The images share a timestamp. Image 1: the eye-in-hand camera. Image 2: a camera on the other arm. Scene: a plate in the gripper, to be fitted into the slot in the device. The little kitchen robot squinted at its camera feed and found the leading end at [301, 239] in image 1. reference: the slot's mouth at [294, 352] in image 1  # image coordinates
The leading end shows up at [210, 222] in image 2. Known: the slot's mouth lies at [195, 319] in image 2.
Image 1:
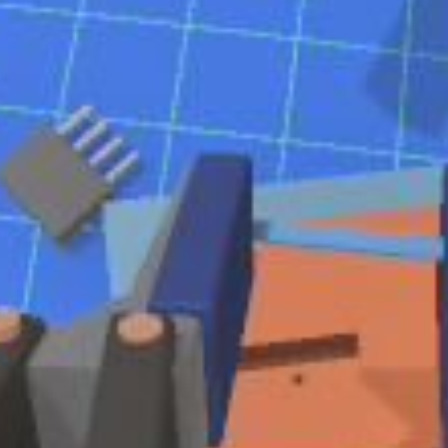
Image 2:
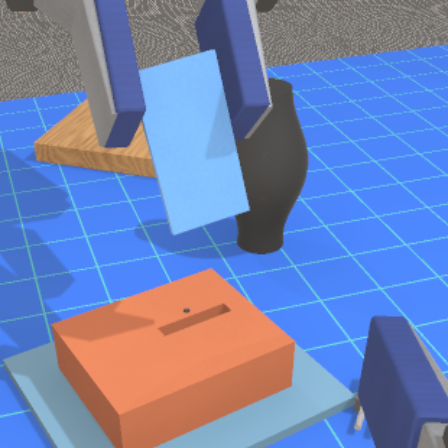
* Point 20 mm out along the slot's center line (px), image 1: [301, 329]
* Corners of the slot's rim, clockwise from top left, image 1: [227, 348], [357, 331], [360, 356], [231, 372]
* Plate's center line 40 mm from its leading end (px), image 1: [357, 240]
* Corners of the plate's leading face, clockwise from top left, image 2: [171, 233], [246, 208], [249, 210], [173, 235]
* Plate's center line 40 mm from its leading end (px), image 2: [174, 72]
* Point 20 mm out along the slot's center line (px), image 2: [193, 266]
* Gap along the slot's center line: 40.1 mm
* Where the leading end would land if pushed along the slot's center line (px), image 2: [211, 336]
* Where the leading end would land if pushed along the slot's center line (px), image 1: [288, 300]
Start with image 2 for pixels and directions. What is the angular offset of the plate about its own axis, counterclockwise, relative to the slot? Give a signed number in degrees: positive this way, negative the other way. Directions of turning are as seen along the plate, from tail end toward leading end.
-12.1
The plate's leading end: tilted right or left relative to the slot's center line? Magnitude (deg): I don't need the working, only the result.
Right, 12.6°
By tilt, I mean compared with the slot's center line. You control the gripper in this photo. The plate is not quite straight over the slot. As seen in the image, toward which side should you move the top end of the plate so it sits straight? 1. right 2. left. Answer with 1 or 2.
1
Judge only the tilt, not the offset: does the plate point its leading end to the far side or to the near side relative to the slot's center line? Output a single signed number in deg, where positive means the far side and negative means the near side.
-13.2
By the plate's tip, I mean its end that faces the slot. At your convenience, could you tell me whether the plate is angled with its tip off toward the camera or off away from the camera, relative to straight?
Toward
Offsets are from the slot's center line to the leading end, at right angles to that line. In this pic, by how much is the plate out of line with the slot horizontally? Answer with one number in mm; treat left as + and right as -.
-5.0 mm
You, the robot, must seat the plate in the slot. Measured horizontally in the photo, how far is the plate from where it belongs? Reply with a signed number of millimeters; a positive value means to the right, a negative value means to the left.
+5.0 mm
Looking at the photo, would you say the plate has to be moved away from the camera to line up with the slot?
Yes
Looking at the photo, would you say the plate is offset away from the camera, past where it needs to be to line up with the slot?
No
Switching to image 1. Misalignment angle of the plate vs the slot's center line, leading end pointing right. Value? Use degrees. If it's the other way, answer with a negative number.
-7.0
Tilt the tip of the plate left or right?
Right
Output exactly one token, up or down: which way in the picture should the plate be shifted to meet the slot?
down
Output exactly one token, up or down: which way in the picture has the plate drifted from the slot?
up
